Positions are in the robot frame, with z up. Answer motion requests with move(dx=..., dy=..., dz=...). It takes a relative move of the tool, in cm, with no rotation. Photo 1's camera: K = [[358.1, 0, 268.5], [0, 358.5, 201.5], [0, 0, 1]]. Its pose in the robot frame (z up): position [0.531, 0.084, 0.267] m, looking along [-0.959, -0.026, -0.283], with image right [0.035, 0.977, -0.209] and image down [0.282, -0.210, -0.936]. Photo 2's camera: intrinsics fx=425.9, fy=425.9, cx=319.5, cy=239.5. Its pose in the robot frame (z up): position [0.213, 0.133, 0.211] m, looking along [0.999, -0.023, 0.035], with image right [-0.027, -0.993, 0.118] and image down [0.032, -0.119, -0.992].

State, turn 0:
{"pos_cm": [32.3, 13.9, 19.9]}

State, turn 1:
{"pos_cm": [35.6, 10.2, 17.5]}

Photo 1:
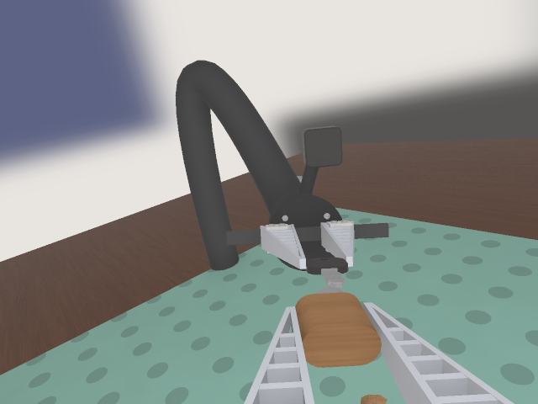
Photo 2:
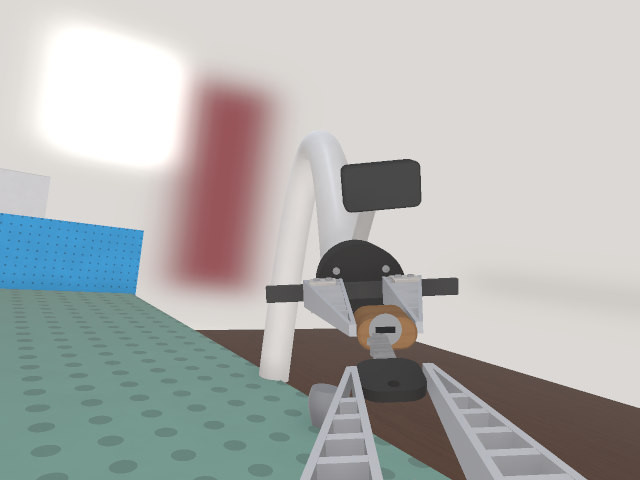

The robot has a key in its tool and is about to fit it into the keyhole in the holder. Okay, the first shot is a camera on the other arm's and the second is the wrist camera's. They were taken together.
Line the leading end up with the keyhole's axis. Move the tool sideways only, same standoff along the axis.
move(dx=0.0, dy=-0.7, dz=-0.1)
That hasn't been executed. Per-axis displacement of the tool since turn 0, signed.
[3.3, -3.7, -2.4]
